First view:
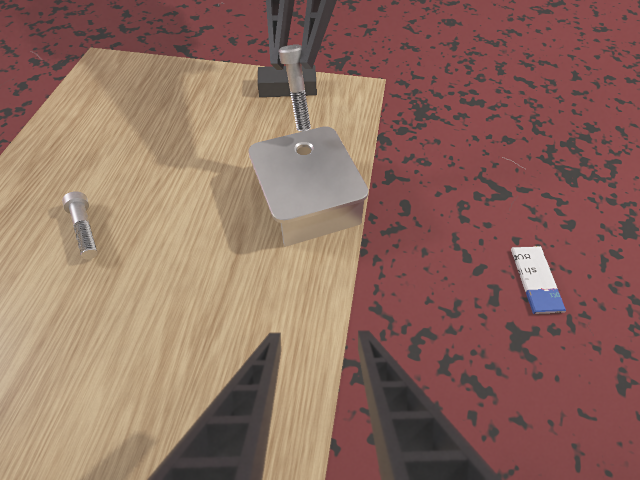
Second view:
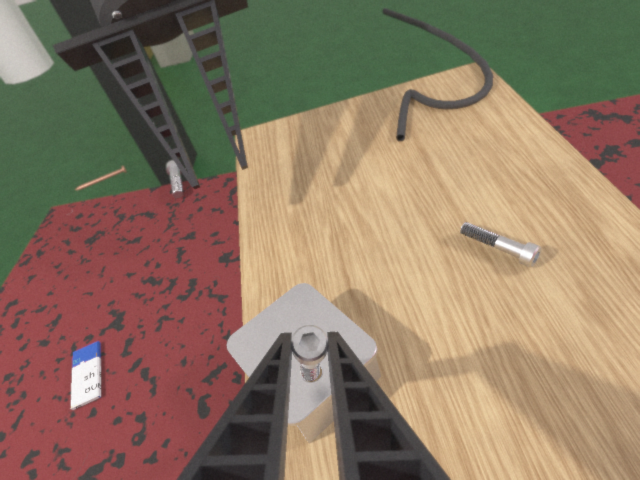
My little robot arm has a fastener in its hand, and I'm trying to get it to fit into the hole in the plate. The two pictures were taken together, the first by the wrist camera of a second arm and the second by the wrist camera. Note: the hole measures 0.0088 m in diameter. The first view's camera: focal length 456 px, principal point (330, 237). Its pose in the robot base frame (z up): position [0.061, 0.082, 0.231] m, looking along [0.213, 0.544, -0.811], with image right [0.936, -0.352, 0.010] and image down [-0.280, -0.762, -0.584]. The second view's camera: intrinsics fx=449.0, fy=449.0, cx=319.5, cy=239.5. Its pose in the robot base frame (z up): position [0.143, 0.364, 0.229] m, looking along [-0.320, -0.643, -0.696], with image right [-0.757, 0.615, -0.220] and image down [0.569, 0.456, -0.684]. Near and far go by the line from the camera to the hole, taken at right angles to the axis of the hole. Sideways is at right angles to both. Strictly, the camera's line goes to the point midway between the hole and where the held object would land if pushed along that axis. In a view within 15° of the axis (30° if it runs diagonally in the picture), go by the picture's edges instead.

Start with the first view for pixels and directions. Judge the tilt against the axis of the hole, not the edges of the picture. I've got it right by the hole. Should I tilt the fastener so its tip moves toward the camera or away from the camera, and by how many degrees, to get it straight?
Tip away from the camera, 19°
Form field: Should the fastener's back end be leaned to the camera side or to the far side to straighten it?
The back end should be leaned 19° to the camera side.
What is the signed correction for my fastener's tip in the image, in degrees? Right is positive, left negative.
-6°
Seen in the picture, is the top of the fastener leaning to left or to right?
left
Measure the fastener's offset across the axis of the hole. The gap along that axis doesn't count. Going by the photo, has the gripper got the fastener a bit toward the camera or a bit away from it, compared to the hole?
A bit away from the camera, 5.4 mm.
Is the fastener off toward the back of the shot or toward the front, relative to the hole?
Toward the back
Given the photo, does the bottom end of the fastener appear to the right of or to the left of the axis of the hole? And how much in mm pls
0.5 mm right
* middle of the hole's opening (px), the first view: (303, 148)
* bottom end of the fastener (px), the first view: (303, 128)
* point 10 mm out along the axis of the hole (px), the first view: (303, 134)
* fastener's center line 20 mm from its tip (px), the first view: (297, 92)
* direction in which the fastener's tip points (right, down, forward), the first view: [0.12, 0.81, 0.57]
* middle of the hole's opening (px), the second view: (311, 371)
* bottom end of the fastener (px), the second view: (310, 371)
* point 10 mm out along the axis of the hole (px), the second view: (306, 360)
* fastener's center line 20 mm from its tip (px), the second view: (309, 359)
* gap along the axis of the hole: 9.4 mm
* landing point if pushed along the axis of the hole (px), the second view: (315, 382)
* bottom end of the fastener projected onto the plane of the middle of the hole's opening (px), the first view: (304, 141)
